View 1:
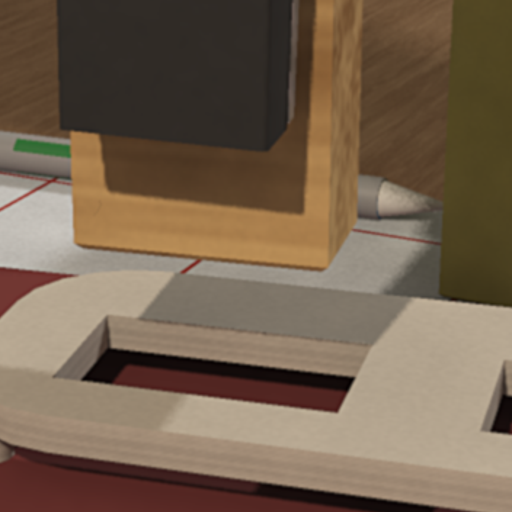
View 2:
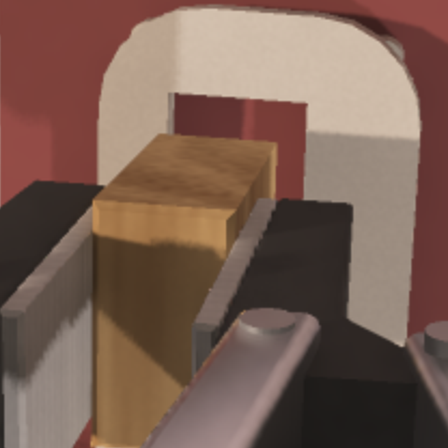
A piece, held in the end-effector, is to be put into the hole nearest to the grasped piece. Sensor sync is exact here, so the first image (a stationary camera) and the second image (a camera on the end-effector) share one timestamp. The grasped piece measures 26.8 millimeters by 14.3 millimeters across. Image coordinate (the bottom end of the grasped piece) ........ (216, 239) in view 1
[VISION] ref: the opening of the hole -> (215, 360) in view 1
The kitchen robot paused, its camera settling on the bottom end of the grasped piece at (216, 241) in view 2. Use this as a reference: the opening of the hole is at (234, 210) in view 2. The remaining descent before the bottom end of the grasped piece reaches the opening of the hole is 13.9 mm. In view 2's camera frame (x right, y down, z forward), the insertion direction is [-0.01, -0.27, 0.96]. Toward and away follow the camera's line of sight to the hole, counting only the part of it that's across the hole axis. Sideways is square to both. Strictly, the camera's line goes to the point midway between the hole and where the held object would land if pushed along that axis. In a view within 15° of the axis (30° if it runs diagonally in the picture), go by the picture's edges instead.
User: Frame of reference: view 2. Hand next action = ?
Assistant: It's lined up and straight, so push it straight in.
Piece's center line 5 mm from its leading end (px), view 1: (216, 194)
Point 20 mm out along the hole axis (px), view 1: (215, 184)
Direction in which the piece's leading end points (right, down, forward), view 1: [0.02, 0.94, 0.34]
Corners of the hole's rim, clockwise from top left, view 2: (167, 92), (307, 102), (297, 323), (163, 314)
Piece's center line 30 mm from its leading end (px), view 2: (166, 324)
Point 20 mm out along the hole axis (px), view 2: (207, 255)
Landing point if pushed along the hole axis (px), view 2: (234, 211)
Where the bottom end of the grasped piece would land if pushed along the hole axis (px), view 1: (216, 360)
